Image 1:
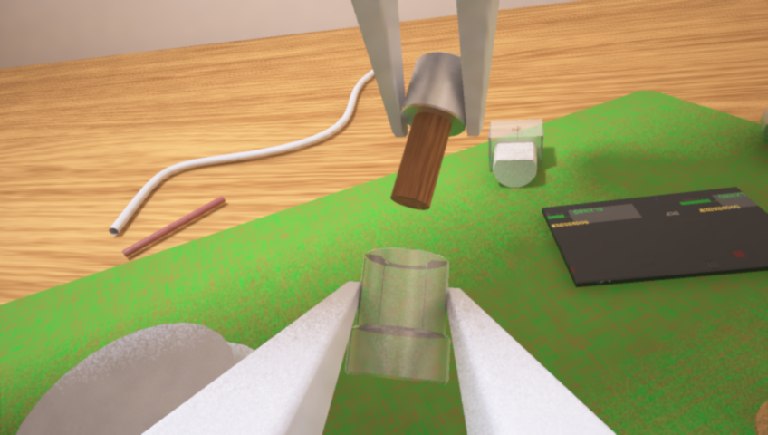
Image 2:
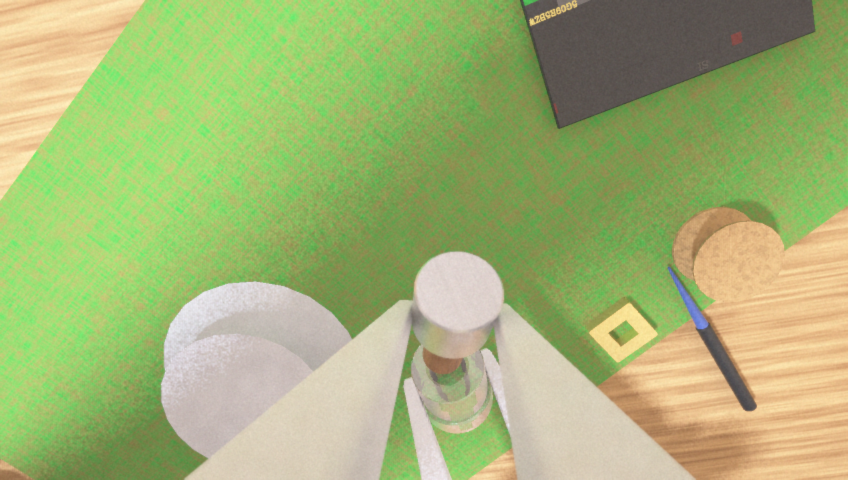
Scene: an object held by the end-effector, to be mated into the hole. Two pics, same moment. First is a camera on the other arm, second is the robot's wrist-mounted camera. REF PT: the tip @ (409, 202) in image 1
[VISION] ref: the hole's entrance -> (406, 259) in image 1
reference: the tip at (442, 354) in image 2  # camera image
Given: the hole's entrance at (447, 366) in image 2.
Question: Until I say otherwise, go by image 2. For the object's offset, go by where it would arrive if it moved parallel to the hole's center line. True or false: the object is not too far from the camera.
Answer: True
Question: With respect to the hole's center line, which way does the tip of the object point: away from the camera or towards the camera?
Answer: away
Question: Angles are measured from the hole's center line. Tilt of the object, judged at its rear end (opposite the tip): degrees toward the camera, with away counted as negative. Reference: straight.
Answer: 6°
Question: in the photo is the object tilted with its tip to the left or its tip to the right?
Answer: left
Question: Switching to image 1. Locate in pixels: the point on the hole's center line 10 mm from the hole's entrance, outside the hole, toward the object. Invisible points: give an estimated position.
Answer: (409, 228)
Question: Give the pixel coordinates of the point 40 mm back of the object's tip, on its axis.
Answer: (441, 88)
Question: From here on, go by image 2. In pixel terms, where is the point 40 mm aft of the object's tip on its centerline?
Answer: (456, 301)
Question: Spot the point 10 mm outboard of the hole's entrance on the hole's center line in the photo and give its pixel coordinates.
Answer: (443, 355)
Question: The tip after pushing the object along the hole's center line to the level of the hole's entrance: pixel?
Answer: (448, 373)
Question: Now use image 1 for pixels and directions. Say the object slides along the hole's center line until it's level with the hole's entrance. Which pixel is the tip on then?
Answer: (405, 257)
